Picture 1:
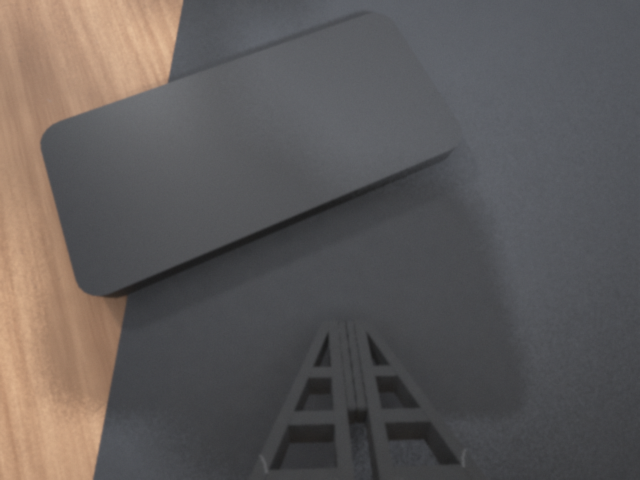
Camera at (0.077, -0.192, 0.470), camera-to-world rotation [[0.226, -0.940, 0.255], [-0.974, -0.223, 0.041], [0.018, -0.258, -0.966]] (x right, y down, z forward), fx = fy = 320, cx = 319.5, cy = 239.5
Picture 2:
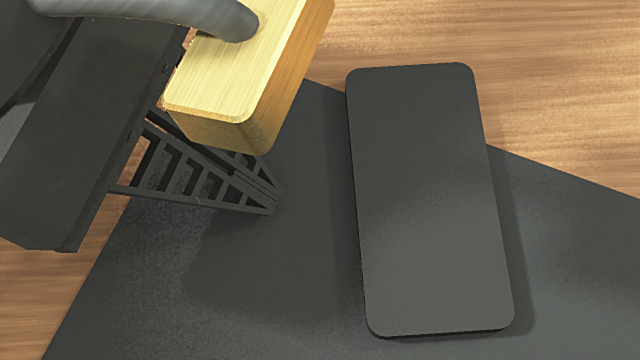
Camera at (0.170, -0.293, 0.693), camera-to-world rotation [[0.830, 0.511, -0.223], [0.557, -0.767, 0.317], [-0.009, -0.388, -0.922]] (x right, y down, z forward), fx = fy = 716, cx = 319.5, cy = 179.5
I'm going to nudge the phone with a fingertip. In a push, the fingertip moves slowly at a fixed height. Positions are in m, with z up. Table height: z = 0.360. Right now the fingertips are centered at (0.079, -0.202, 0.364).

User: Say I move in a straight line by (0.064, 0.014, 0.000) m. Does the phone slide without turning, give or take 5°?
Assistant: No.

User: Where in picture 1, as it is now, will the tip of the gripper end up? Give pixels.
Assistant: (344, 145)

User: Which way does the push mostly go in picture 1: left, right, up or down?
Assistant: up

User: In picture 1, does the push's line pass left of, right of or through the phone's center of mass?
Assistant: Right of it

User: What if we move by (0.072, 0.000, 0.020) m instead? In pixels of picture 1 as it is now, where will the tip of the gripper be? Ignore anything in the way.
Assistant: (398, 98)

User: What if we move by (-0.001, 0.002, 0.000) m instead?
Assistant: (336, 330)
